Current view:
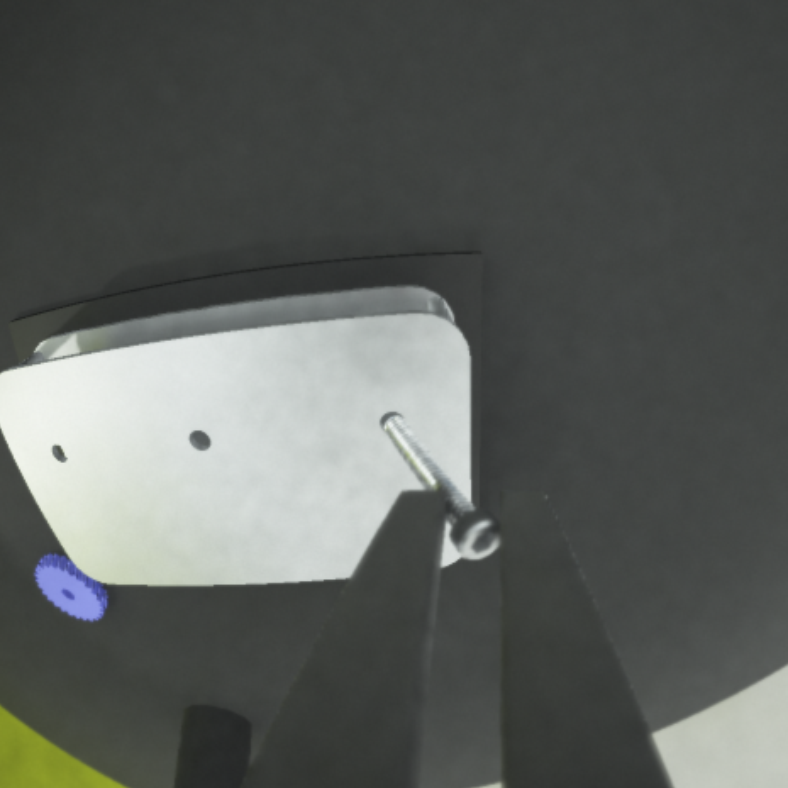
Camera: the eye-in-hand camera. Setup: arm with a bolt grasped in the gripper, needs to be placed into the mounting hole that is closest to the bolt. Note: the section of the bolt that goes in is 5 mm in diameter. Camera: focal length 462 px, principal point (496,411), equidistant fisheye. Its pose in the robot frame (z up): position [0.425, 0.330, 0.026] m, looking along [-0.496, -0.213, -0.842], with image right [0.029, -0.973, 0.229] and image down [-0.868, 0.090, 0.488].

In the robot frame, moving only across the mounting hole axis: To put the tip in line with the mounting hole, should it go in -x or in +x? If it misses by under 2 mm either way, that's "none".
-x
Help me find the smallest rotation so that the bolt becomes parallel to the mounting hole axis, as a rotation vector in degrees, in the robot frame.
[-18, 0, 0]
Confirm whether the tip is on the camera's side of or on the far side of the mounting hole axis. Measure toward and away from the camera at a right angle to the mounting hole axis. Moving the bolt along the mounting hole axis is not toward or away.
Camera's side
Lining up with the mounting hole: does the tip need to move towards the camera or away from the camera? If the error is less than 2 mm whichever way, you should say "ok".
Away
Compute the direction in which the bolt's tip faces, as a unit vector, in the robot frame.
[0.01, 0.30, -0.95]
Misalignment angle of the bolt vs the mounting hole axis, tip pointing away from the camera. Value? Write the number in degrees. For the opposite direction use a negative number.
0
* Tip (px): (394,425)
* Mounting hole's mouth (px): (392,422)
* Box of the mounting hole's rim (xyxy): [379, 411, 404, 433]
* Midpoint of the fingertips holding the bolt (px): (472,502)
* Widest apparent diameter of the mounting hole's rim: 25 px
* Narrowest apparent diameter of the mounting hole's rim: 22 px
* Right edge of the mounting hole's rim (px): (404,421)
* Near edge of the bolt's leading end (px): (393,415)
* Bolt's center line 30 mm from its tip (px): (459,512)
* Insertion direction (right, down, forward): [-0.23, -0.49, 0.84]
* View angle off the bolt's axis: 35°
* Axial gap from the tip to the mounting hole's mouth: 15 mm
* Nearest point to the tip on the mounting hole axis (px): (394,456)
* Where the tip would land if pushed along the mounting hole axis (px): (392,394)
